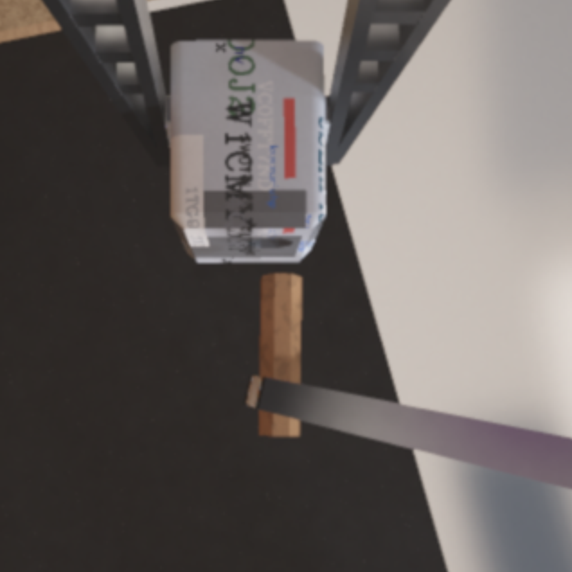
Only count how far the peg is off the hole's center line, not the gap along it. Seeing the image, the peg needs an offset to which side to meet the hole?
The left
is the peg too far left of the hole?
no
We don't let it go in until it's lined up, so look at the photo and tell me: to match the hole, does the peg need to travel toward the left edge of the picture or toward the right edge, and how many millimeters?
Toward the left edge, 2 mm
